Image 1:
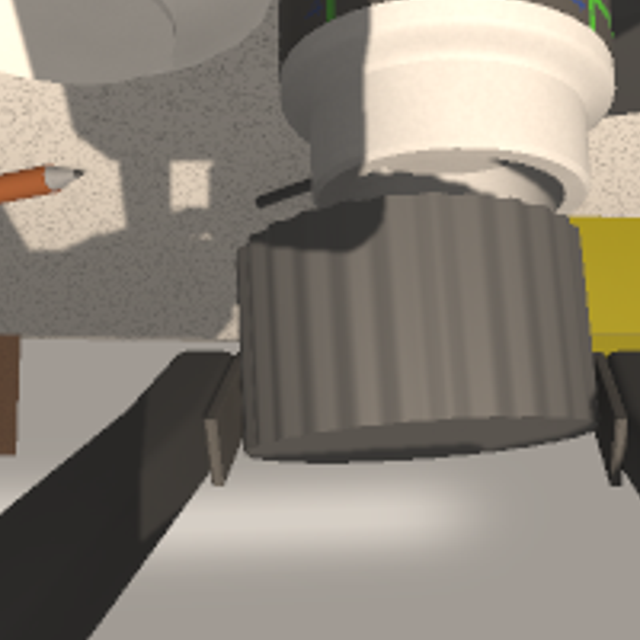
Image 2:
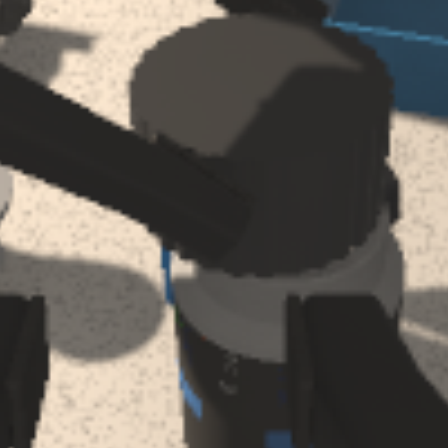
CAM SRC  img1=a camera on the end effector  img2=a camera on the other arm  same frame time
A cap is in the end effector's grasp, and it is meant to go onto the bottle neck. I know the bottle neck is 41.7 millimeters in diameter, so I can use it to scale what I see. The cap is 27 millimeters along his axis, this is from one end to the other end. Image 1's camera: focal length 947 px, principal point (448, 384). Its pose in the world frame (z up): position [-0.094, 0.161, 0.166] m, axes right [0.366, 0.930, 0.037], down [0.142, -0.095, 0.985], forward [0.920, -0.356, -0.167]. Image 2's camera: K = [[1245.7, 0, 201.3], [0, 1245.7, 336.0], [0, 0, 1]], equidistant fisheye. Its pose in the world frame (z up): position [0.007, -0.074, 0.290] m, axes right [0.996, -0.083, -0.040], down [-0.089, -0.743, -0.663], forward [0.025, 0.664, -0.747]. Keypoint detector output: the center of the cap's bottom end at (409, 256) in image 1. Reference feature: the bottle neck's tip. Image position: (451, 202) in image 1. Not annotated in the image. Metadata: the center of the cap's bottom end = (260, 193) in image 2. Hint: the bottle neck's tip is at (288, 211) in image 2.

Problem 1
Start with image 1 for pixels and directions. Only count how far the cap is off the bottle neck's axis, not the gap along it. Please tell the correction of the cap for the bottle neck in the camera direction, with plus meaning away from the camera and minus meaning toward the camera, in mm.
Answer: +4.2 mm
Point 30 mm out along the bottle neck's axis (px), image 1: (459, 399)
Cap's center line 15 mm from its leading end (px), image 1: (417, 357)
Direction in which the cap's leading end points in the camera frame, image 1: [-0.08, -0.98, 0.17]
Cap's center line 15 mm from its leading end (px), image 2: (261, 133)
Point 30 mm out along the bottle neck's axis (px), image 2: (289, 95)
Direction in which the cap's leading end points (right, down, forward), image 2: [0.03, 0.69, 0.72]
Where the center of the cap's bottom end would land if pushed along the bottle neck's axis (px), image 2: (261, 228)
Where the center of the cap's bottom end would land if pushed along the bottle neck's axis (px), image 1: (407, 194)
